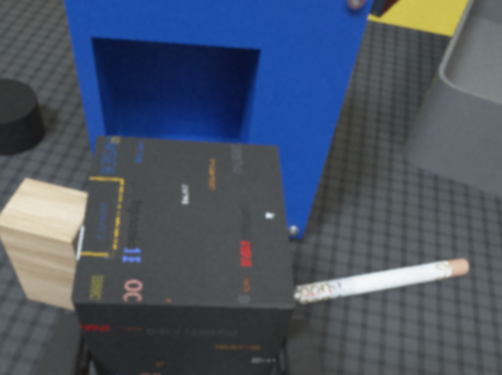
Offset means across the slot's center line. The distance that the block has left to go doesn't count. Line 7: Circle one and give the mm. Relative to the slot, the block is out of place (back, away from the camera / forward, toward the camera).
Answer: Back, away from the camera, 1.3 mm
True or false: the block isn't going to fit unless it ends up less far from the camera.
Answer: True
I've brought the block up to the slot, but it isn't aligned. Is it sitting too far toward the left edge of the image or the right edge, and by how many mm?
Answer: The right edge, 4.1 mm
